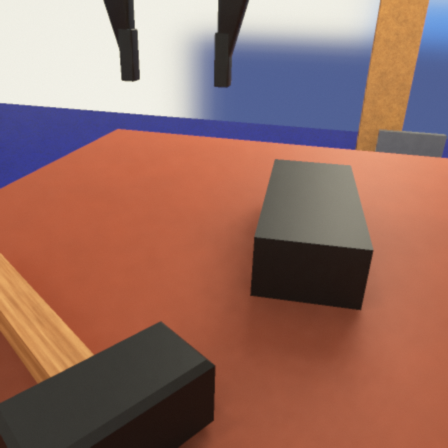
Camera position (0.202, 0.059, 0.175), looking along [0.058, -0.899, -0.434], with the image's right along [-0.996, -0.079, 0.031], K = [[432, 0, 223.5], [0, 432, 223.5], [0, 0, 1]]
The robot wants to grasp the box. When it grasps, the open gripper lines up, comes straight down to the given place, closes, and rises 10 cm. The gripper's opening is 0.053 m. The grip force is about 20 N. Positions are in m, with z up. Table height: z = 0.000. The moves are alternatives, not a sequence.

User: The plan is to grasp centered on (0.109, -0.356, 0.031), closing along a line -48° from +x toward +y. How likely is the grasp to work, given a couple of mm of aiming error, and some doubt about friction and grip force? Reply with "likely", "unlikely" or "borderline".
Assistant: unlikely

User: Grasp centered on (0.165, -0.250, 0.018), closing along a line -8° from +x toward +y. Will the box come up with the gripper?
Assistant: No.

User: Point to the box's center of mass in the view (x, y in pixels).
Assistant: (309, 219)
